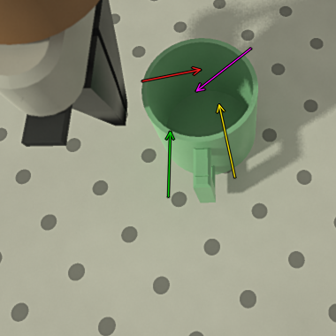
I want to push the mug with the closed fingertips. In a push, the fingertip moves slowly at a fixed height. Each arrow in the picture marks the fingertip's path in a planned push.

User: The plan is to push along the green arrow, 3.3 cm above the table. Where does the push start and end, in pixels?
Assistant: From (168, 196) to (170, 132)

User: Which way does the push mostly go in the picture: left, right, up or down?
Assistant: up

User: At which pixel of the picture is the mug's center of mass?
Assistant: (205, 121)

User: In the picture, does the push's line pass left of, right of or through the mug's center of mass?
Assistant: Left of it

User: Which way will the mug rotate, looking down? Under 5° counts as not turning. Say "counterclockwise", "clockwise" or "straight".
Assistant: clockwise
